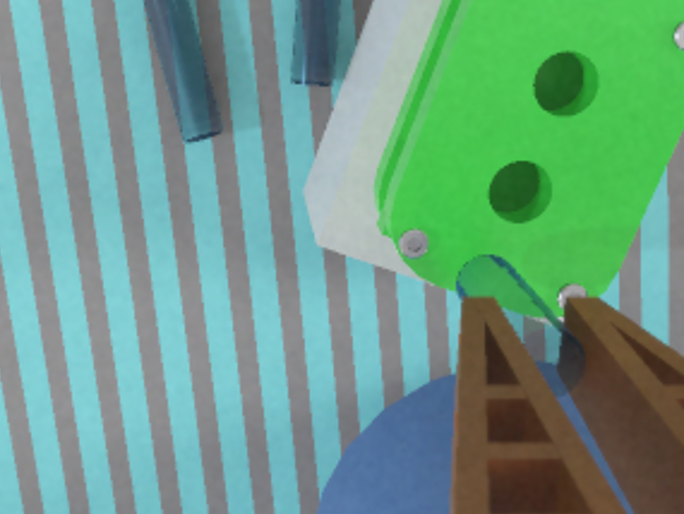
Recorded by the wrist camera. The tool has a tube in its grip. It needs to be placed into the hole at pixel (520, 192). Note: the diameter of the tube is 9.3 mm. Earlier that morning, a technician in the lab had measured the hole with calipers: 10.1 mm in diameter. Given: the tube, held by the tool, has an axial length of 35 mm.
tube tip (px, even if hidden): (485, 282)
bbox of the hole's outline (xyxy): [488, 160, 552, 223]
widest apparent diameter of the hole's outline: 65 px
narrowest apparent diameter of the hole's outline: 61 px
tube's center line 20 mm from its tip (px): (517, 324)
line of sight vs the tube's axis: 21°
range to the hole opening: 17.3 cm
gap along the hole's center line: 7.8 mm
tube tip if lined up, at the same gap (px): (533, 203)
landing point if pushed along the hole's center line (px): (474, 268)
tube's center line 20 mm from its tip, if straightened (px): (517, 324)
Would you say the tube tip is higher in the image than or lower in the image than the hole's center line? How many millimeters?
12.4 mm lower
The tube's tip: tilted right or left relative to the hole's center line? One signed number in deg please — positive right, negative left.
0
